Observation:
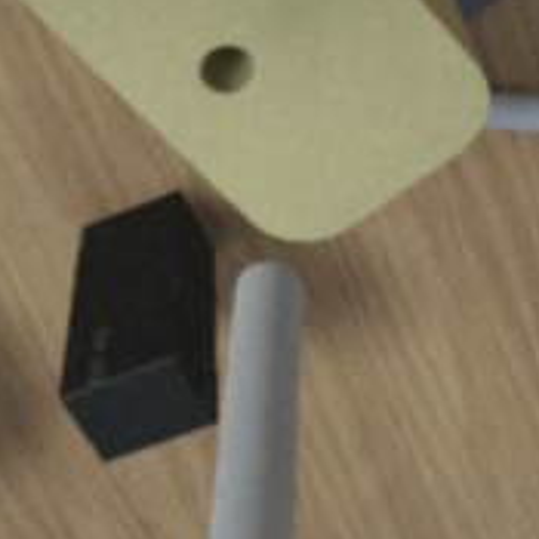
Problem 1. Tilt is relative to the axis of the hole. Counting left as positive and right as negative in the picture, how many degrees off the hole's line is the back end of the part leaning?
5°
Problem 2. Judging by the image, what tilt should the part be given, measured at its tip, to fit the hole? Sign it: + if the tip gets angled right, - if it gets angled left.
-5°
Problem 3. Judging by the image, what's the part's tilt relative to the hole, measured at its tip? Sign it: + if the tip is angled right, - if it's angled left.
5°
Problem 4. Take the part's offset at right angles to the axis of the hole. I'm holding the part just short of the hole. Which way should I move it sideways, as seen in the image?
Left.
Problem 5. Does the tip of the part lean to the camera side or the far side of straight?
It leans to the far side, by 2°.
